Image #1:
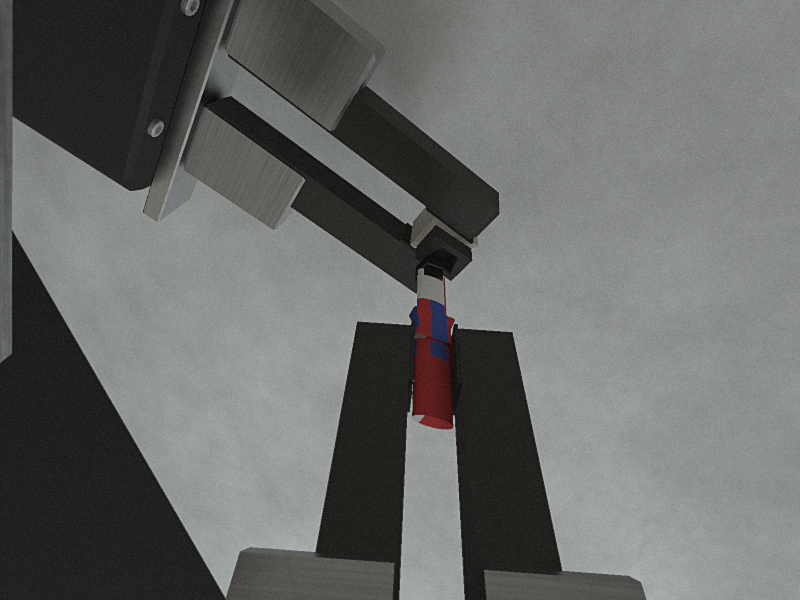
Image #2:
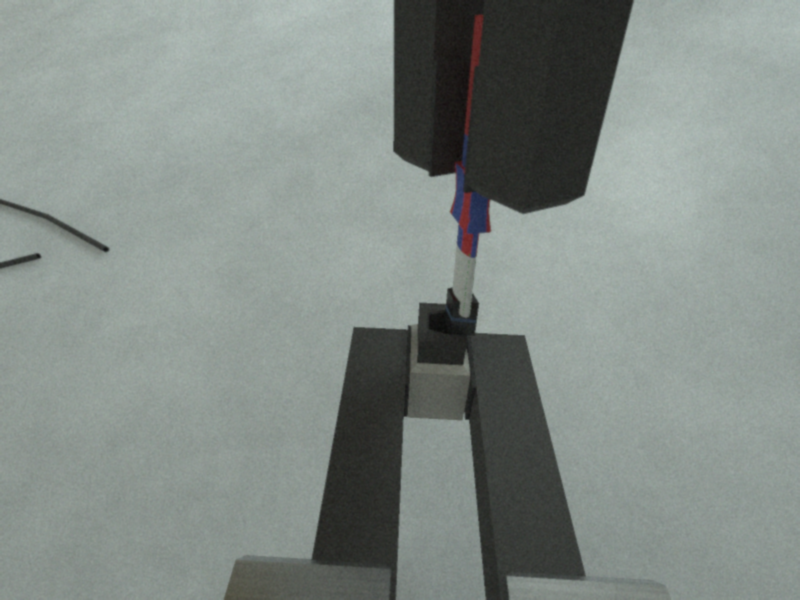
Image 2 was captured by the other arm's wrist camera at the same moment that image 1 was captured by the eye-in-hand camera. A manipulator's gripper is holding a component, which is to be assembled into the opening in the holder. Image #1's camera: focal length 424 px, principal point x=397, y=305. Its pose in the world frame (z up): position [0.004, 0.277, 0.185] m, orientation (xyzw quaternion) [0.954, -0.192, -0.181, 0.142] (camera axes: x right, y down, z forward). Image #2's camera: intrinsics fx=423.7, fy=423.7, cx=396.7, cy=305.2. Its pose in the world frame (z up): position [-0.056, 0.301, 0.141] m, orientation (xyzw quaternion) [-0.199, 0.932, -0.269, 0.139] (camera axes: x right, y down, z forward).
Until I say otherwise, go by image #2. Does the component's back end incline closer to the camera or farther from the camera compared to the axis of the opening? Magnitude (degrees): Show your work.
Tip at x=458, y=326
20 mm back along its center line: x=467, y=242
If it were straight, that would be at x=469, y=243
The difference has a component of 1.4 px farther from the camera
At about 2.28 px/mm, that's 1.4 / 2.28 = 0.6 mm
Its back end leans asin(0.6 / 20) = 2° that way, so its tip points closer to the camera
Final answer: 2° farther
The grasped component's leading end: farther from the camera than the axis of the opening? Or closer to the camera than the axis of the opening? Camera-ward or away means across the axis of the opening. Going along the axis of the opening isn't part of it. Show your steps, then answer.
Image #2: tip at x=458, y=326, opening at x=441, y=321
Image #1: tip at x=431, y=264, opening at x=443, y=259
Let g be the gap along the axis, d the offset away from image #2's camera, and s the offset to the right in image #2
s ≈ 3.7 mm
In image #2 it looks -0.7 mm out along the axis: 0.8 g + 0.59 d - 0.01 s = -0.7
In image #1 it looks -3.7 mm across the axis (right is positive): 0.71 d - 0.71 s = -3.7
Solving: g = 0.3 mm, d = -1.5 mm
Final answer: Closer
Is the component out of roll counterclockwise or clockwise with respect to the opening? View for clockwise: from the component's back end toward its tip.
Counterclockwise
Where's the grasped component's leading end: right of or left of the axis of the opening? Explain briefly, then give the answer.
Tip at x=458, y=326, opening at x=441, y=321
Gap along the axis ≈ 0.3 mm
Pushed straight in, it lands at x=458, y=327
Its miss has a component of 17.0 px right
Scale that way ≈ 4.55 px/mm
Offset = 17.0 / 4.55 = 3.7 mm
Final answer: Right
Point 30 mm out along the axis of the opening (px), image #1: x=442, y=328
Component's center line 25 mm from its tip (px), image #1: x=431, y=319
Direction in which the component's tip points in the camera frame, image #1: [0.05, -0.66, 0.75]
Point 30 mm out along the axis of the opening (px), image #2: x=455, y=190
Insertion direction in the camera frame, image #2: [-0.03, 0.82, 0.57]
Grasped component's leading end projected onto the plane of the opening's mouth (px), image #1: x=431, y=263
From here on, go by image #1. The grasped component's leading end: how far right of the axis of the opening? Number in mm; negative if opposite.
-3.7
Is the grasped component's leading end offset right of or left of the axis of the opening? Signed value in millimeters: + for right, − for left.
-3.7
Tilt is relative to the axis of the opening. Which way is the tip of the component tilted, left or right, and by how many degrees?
Left, 2 degrees
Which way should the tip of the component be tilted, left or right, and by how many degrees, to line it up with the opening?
Right, 2 degrees
